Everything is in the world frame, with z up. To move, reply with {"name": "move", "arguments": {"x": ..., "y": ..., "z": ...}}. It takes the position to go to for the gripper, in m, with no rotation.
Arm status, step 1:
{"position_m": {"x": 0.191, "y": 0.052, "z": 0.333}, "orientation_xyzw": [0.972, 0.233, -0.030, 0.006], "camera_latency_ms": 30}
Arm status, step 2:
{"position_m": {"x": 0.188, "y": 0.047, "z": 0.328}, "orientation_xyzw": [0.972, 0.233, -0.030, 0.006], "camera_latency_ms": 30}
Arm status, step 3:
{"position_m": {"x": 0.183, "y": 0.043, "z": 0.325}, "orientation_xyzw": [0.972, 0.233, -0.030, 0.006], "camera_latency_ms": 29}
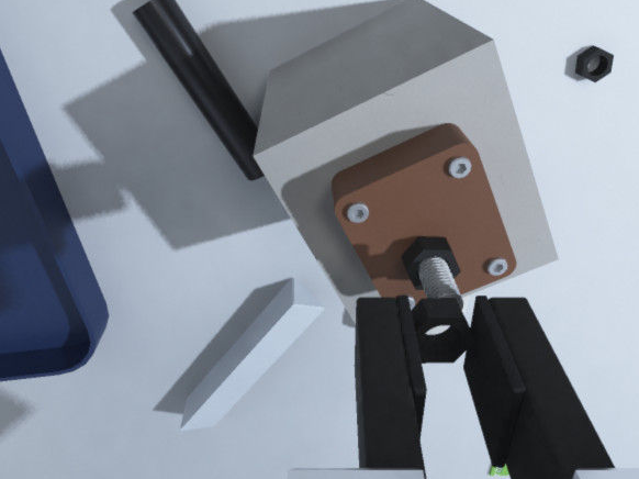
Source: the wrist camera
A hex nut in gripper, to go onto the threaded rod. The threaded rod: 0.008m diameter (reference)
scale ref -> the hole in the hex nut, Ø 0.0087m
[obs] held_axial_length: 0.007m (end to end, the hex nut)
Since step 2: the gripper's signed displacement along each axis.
{"x": -0.005, "y": -0.004, "z": -0.003}

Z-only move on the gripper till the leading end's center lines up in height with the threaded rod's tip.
{"name": "move", "arguments": {"x": 0.183, "y": 0.043, "z": 0.319}}

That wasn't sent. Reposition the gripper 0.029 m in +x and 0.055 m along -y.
{"name": "move", "arguments": {"x": 0.212, "y": -0.012, "z": 0.325}}
